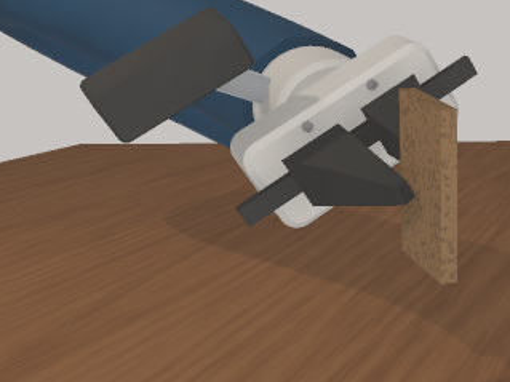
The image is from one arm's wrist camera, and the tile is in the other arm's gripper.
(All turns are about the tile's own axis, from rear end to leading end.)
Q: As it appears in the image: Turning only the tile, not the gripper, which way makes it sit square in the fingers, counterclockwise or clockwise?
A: counterclockwise
